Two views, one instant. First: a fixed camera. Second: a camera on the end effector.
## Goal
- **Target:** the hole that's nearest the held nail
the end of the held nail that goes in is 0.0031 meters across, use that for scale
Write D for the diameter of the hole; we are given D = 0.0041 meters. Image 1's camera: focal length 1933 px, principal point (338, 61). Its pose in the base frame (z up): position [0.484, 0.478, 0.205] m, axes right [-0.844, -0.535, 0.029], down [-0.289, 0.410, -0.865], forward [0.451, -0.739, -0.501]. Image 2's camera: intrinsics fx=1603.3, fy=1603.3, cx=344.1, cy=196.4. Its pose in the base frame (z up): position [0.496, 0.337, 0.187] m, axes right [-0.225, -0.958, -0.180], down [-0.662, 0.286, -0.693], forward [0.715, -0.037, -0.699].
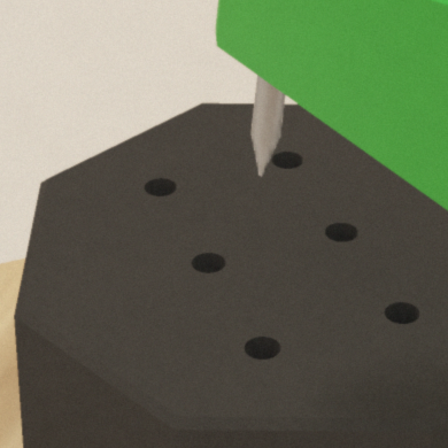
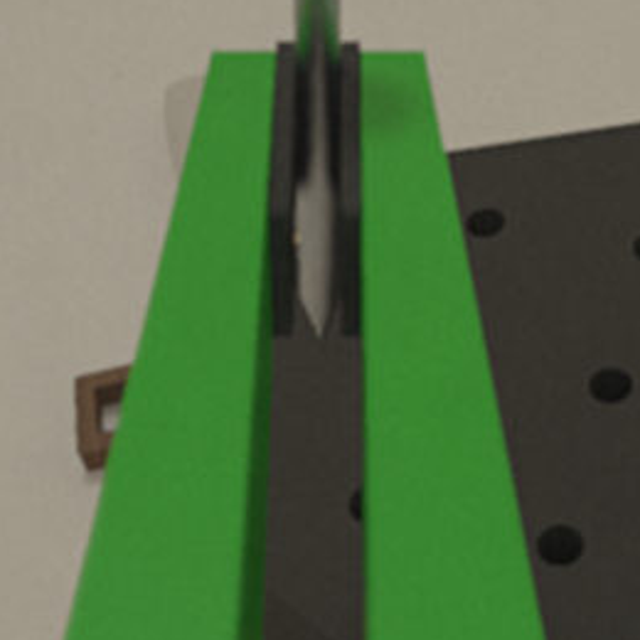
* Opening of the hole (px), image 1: (262, 348)
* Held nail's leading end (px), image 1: (260, 175)
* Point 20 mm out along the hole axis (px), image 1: (264, 198)
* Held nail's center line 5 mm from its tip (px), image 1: (266, 131)
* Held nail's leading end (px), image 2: (321, 335)
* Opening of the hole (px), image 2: (370, 503)
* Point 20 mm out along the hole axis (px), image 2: (328, 362)
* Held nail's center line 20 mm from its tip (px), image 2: (319, 140)
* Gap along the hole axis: 22.7 mm
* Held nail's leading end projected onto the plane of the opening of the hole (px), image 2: (370, 498)
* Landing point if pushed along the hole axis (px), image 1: (259, 345)
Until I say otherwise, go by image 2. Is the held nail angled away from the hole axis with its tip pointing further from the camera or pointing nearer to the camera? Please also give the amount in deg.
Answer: Nearer, 1°
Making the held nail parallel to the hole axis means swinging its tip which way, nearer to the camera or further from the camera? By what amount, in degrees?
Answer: Further, 1°
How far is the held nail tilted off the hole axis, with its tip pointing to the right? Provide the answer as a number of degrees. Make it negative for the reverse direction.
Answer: -11
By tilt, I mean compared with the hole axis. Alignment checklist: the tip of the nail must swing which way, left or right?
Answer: right
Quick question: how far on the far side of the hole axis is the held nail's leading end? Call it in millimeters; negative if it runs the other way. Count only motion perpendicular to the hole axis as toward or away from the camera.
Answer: 0.5
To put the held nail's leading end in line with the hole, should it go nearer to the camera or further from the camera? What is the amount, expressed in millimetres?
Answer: Nearer, 0.5 mm
